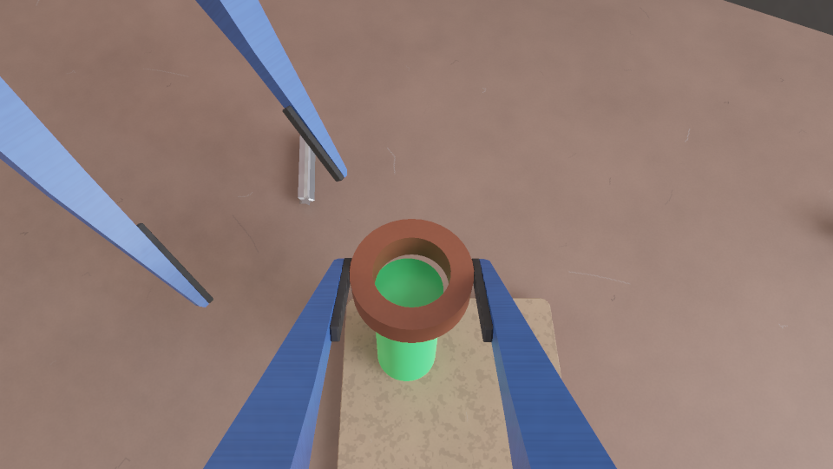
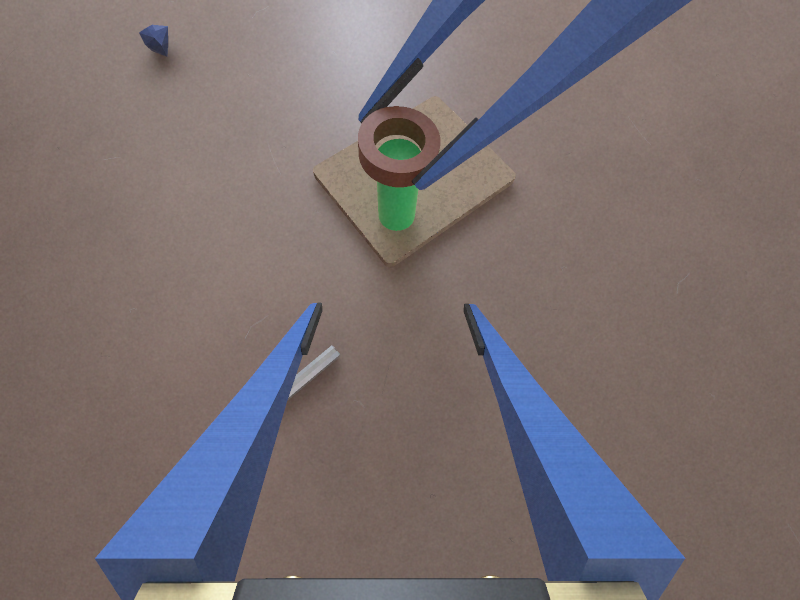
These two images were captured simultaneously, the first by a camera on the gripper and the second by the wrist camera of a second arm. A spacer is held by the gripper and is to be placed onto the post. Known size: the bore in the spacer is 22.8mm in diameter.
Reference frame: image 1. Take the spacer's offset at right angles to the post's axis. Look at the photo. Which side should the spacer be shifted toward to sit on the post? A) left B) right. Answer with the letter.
A

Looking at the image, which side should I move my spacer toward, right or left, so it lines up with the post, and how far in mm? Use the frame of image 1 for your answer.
Left, 1.1 mm

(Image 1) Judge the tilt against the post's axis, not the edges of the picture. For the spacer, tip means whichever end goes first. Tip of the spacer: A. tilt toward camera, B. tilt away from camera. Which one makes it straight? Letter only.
A
